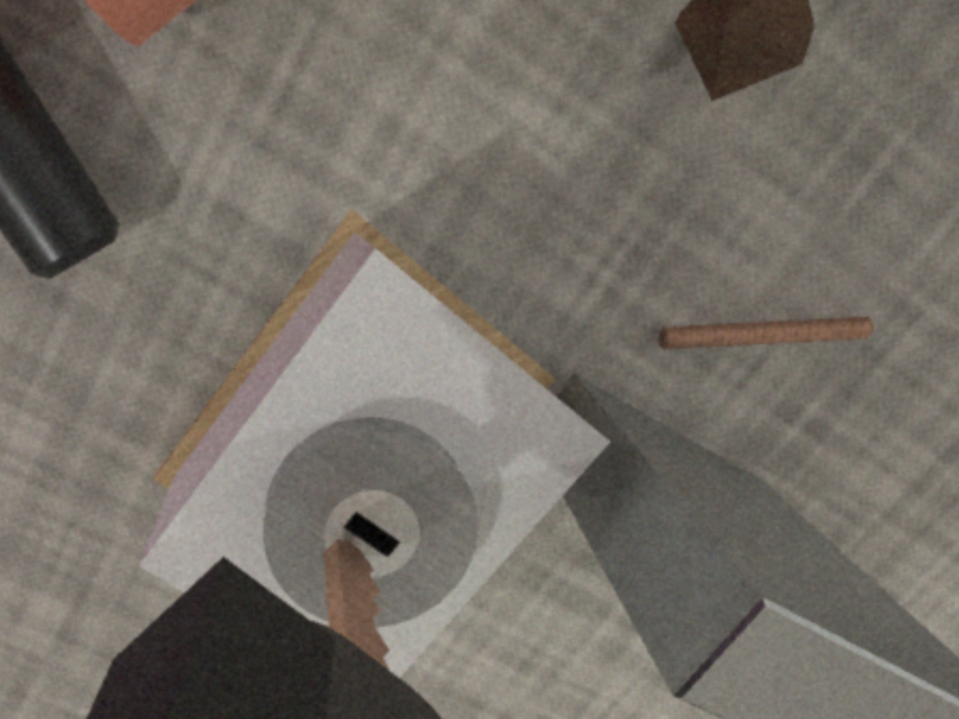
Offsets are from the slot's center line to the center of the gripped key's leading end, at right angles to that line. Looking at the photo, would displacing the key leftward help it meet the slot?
No
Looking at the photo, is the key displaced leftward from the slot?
Yes
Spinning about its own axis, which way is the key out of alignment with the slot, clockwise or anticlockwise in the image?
It's out clockwise.
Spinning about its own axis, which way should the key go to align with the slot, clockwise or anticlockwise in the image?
It should go anticlockwise.
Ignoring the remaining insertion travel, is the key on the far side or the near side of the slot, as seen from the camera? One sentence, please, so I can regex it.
It is on the far side.
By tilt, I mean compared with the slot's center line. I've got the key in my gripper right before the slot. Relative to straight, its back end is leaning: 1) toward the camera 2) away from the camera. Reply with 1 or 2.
2
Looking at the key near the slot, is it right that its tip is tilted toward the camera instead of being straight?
Yes
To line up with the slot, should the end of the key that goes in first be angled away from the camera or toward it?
away
